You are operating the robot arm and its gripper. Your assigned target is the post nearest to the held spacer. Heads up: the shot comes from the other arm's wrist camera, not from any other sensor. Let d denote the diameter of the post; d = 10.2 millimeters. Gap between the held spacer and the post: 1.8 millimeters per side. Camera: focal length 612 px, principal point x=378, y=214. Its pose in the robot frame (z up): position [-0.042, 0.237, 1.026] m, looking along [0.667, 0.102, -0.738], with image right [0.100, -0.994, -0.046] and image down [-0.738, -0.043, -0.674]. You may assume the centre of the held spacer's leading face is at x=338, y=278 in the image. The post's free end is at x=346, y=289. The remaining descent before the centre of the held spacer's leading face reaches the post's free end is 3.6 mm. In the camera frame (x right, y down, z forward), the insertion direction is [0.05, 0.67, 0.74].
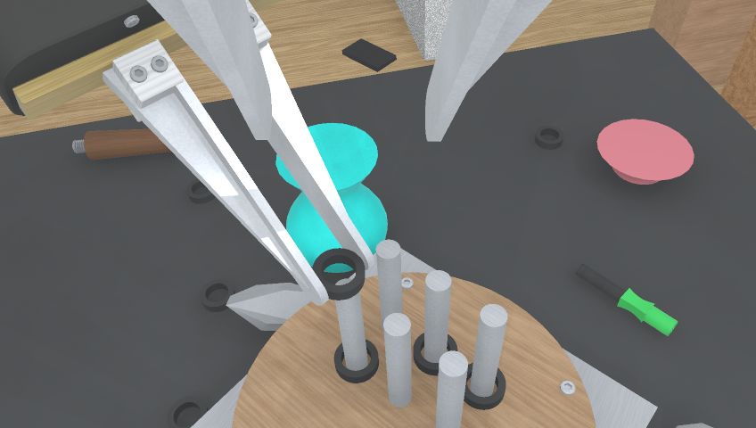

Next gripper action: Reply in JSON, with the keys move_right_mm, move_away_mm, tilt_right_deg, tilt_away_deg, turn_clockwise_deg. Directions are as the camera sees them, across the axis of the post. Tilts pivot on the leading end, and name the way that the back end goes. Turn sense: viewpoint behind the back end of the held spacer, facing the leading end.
{"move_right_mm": 2.2, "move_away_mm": -3.2, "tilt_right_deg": -4, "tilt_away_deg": 5, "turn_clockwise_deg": 0}
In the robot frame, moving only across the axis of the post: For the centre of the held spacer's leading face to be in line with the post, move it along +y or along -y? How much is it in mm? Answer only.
3.0 mm -y
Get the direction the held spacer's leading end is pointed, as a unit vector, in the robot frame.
[0.06, 0.09, -0.99]
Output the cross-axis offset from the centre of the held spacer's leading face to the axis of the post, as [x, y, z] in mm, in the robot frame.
[-2.5, -3.0, 0.0]
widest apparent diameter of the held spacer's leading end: 52 px
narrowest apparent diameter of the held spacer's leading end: 44 px
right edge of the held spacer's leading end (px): x=364, y=275
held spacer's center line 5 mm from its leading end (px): x=338, y=271
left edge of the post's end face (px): x=333, y=291
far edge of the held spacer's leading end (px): x=335, y=256
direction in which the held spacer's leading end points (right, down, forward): [-0.04, 0.62, 0.79]
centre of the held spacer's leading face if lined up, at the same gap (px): x=345, y=283
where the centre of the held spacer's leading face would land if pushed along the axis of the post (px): x=339, y=283
